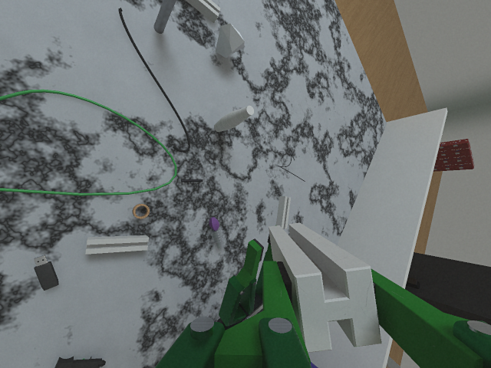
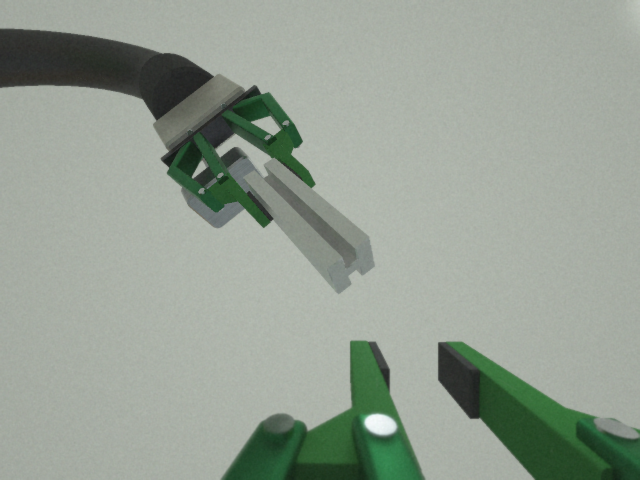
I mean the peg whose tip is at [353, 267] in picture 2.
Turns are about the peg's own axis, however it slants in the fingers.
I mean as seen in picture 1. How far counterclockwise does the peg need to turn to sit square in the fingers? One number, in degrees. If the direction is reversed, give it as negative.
-8
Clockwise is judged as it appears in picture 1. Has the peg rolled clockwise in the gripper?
No
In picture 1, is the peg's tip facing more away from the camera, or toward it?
Away
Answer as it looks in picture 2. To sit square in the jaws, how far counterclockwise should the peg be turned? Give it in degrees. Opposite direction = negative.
8
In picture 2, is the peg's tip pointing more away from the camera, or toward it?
Toward
